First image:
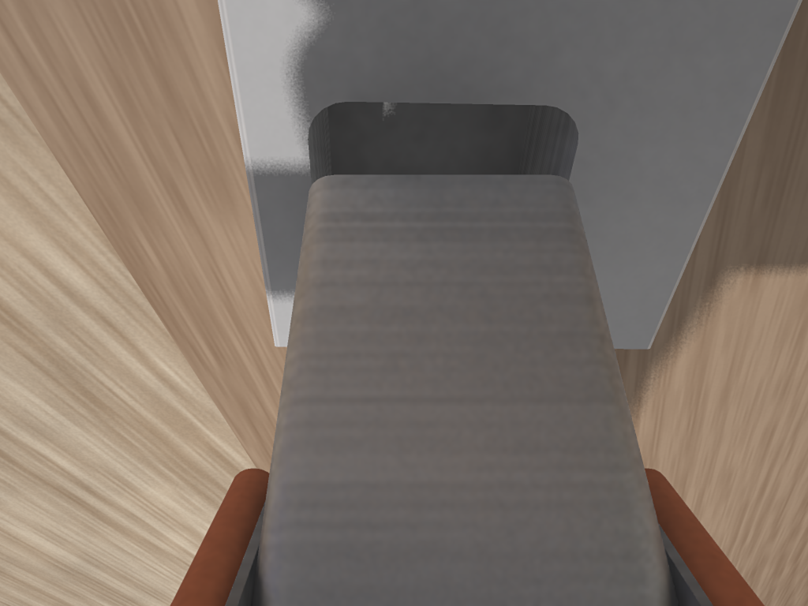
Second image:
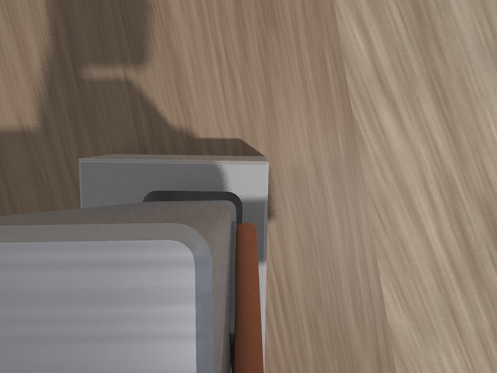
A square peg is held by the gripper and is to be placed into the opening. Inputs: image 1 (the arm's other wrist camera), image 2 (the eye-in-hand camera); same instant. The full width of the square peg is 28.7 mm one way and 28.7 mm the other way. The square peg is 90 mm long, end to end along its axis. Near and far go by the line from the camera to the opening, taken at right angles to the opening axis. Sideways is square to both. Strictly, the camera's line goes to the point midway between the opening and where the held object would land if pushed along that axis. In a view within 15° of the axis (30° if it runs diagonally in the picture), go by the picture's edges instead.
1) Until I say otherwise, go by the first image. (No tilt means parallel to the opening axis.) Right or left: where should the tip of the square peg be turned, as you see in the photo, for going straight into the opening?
left
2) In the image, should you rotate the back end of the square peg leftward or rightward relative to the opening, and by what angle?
Rightward, 2°
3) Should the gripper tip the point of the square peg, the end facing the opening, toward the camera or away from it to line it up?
Away from it
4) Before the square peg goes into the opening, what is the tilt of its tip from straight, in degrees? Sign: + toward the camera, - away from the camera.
+8°
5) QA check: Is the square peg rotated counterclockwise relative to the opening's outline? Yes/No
Yes
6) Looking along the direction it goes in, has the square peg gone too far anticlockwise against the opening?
Yes
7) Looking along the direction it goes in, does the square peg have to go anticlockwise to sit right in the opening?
No
